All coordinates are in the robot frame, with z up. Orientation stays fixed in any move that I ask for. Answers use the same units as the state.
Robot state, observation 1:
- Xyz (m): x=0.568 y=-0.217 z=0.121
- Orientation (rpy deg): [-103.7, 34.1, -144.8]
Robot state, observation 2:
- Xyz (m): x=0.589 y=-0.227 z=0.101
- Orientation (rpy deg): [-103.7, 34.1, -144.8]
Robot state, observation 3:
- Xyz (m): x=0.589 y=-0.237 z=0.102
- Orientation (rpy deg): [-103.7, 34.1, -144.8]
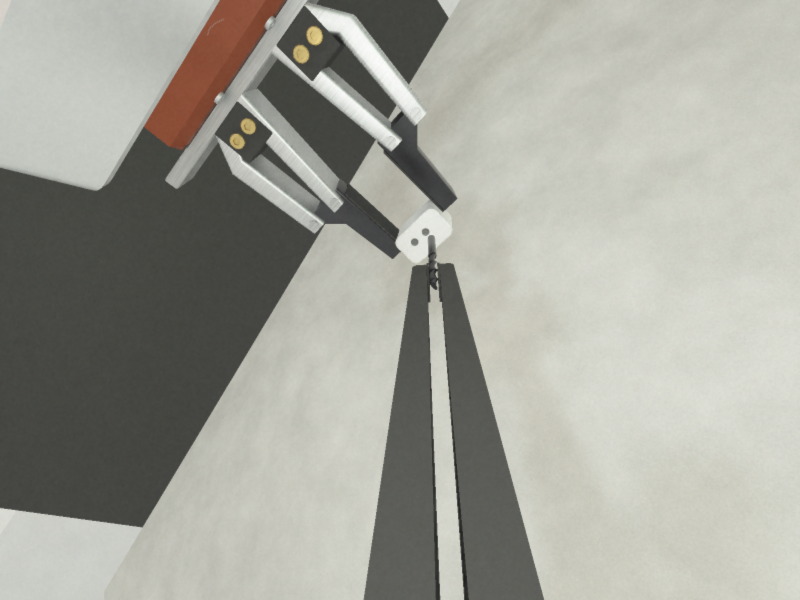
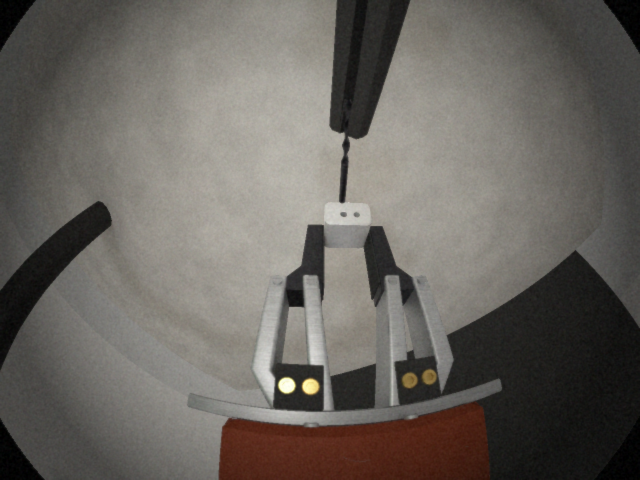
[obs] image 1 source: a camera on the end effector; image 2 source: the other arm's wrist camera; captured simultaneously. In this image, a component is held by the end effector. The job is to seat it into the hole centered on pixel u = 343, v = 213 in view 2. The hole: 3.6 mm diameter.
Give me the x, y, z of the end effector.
x=0.589 y=-0.237 z=0.102

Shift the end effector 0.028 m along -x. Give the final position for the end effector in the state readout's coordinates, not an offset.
x=0.561 y=-0.237 z=0.102

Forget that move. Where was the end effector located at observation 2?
x=0.589 y=-0.227 z=0.101
